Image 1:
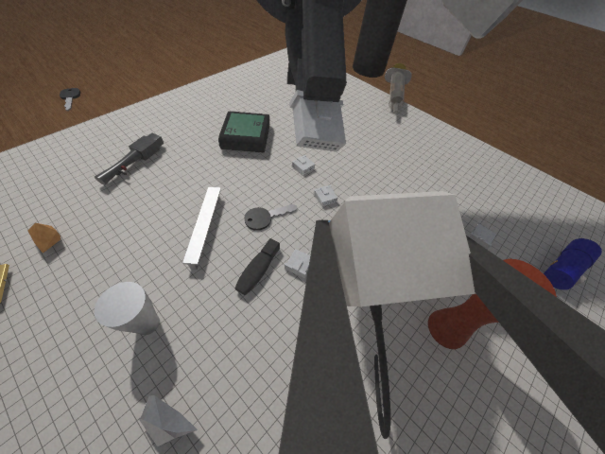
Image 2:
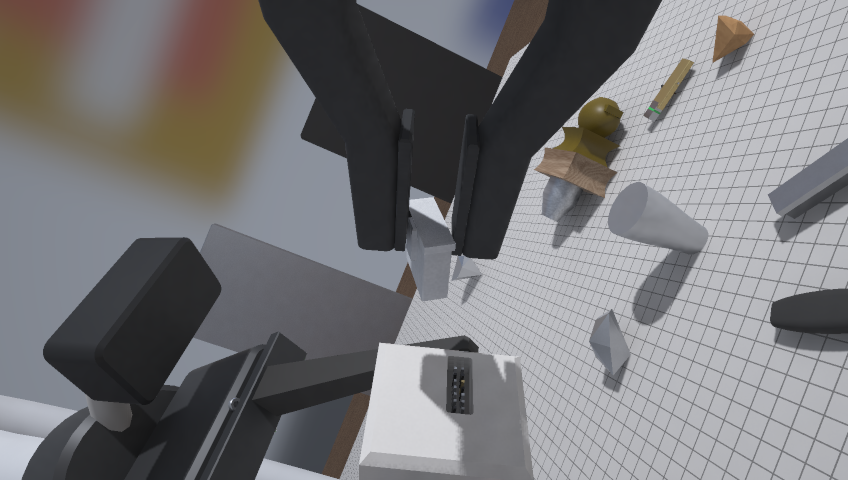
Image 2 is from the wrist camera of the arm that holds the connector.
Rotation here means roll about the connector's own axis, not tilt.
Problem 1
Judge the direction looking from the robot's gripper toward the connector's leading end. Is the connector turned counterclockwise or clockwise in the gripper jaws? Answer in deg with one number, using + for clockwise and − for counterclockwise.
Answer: -16.6
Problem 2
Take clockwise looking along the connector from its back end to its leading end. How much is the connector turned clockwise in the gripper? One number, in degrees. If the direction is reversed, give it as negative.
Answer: -16.6
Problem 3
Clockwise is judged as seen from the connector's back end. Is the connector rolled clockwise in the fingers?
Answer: no
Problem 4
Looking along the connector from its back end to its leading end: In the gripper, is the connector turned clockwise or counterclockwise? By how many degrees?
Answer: 16.6 deg counterclockwise
